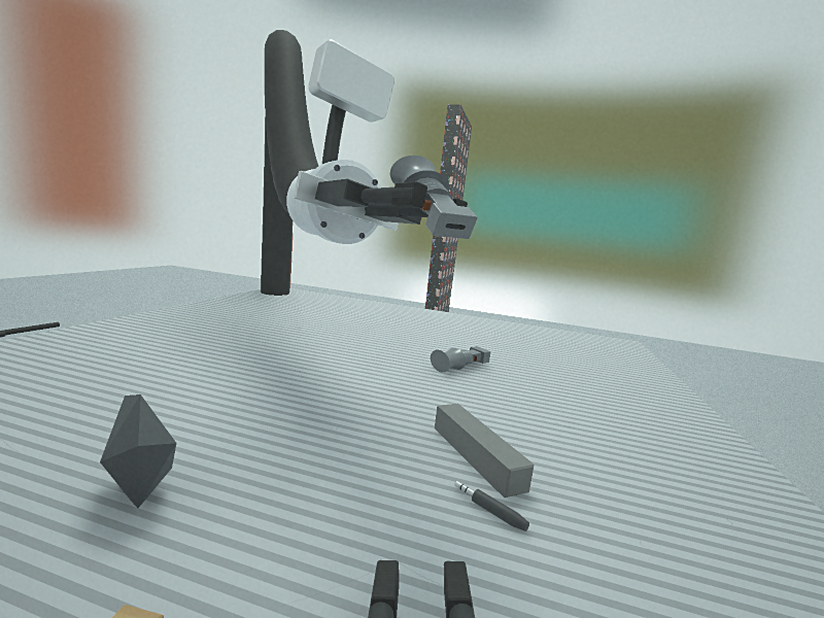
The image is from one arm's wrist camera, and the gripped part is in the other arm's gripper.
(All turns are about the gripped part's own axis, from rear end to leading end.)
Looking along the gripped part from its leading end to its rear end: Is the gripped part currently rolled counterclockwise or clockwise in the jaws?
Counterclockwise

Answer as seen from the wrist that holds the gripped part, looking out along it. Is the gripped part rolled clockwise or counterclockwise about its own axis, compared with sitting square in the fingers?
Clockwise

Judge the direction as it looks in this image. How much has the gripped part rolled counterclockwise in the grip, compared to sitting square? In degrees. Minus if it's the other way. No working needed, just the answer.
13
